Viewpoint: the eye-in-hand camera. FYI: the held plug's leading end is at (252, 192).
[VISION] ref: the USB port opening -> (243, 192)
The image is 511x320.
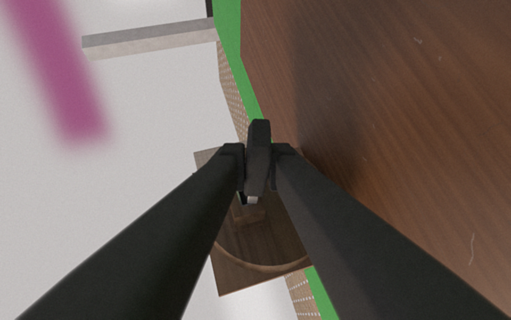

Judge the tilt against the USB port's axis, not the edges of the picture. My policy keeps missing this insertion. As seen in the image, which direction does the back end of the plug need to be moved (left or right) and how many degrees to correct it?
Left, 3 degrees
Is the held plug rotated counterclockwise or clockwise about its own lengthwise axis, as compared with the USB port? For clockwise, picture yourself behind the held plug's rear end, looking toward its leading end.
Clockwise
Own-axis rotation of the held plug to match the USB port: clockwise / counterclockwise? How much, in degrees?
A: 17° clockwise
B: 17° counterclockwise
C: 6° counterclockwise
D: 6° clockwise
B
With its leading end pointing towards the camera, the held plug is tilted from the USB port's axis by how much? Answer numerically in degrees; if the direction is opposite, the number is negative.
1
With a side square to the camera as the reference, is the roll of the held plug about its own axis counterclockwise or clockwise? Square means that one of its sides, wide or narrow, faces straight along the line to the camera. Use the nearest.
Counterclockwise
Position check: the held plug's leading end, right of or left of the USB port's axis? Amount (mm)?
Right, 4.1 mm
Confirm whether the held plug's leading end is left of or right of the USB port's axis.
Right
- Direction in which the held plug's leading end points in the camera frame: [-0.07, 0.55, 0.83]
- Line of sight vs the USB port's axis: 26°
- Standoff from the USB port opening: 1.7 mm
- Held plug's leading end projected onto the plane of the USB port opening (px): (252, 193)
